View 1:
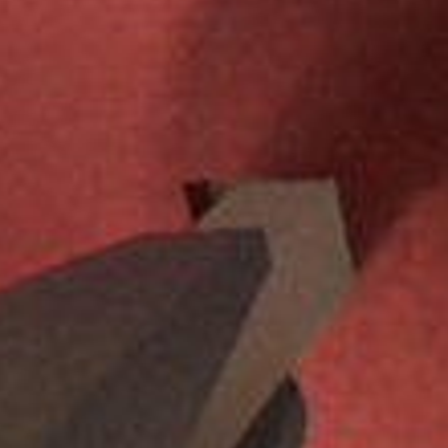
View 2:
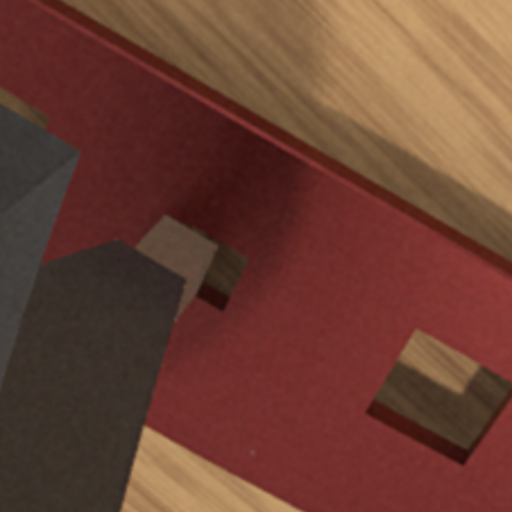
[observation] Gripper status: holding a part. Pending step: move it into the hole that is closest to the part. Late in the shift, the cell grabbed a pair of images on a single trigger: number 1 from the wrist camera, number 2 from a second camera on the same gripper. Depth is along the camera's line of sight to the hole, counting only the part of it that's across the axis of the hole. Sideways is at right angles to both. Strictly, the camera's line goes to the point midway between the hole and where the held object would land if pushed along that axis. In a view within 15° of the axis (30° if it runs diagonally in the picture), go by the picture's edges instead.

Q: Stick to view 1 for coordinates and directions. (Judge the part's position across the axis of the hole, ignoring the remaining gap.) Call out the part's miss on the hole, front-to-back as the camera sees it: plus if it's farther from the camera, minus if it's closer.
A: -2.7 mm

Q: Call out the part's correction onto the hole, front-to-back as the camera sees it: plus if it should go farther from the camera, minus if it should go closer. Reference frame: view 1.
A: +2.7 mm
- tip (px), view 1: (294, 234)
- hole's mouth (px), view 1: (248, 236)
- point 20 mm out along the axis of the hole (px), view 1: (121, 379)
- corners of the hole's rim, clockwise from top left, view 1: (181, 181), (291, 174), (316, 290), (208, 294)
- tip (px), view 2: (180, 254)
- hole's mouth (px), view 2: (206, 268)
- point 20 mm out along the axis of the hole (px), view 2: (142, 351)
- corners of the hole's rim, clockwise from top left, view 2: (188, 224), (249, 258), (223, 312), (164, 278)
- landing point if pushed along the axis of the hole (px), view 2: (181, 254)
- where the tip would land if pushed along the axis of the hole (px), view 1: (295, 233)
